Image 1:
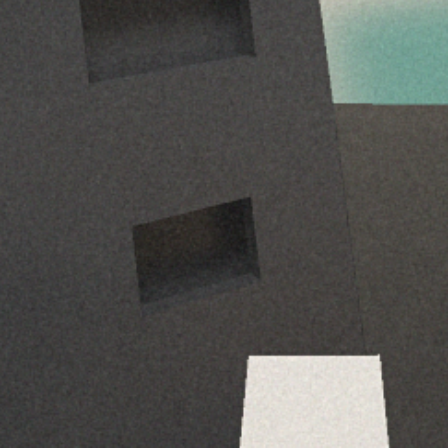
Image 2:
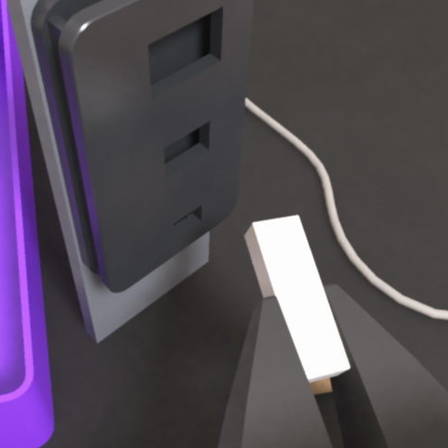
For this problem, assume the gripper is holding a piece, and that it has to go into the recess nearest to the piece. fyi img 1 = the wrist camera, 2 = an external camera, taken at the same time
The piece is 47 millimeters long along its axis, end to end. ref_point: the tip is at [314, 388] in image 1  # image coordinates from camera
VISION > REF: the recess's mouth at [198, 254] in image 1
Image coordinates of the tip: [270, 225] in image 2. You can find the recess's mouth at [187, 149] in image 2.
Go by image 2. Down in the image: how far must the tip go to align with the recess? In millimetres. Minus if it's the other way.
-2
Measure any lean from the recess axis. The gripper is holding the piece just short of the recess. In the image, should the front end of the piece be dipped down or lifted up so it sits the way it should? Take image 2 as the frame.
down
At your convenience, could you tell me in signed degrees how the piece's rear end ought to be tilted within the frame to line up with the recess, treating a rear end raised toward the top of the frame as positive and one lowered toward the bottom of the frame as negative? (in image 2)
+30.7°
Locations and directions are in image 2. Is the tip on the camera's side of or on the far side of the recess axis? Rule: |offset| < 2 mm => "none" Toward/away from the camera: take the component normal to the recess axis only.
Far side
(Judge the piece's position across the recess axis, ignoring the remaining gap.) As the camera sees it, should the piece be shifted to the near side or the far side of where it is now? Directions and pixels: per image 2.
the near side
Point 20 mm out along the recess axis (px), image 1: [243, 294]
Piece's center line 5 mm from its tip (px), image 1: [314, 423]
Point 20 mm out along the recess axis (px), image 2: [231, 185]
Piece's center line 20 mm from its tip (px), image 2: [290, 286]
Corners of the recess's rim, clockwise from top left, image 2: [164, 148], [209, 120], [209, 150], [165, 178]
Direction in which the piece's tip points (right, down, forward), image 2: [-0.28, -0.91, 0.32]
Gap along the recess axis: 35 mm
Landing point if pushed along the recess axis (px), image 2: [193, 161]
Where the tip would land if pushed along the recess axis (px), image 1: [219, 297]
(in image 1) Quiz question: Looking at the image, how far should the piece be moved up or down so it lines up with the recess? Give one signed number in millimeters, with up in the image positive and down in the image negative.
+7 mm
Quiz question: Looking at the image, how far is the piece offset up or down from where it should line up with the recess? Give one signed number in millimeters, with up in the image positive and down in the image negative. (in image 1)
-7 mm
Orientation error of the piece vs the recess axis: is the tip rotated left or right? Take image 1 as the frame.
Right
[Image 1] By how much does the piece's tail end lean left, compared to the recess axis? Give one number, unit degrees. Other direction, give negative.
22.4
